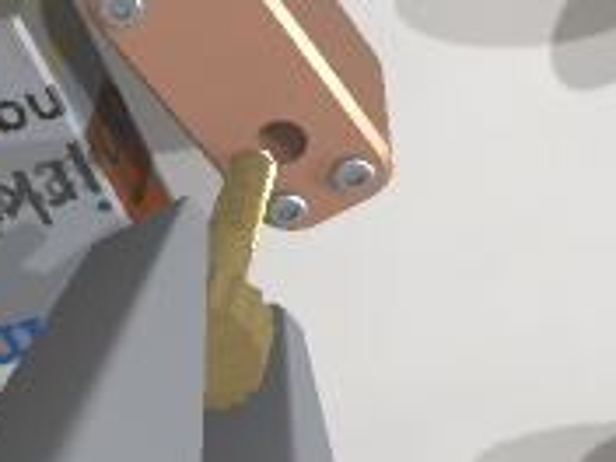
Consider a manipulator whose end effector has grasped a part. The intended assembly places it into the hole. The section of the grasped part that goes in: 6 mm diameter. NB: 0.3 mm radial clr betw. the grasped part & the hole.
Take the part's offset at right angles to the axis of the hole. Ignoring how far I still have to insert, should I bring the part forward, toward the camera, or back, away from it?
I should bring it forward.
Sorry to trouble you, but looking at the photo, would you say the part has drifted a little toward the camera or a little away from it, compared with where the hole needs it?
away
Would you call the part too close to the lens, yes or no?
No
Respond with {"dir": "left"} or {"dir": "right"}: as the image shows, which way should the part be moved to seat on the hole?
{"dir": "right"}
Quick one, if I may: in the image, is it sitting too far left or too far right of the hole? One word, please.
left
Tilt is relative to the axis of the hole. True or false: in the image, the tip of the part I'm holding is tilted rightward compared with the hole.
True
